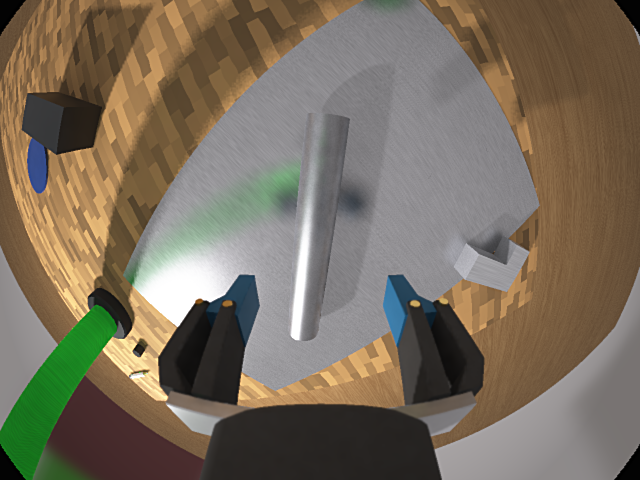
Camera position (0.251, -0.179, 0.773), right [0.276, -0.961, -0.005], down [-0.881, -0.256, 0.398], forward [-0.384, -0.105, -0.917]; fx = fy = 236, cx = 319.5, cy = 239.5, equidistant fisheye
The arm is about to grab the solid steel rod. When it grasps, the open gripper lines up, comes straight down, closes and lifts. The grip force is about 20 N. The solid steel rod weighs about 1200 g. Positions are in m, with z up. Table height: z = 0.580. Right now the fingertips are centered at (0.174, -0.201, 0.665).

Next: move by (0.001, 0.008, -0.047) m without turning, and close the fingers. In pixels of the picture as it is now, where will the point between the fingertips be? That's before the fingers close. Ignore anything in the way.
(311, 251)

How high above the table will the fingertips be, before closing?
0.038 m

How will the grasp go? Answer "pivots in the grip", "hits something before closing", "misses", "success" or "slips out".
misses
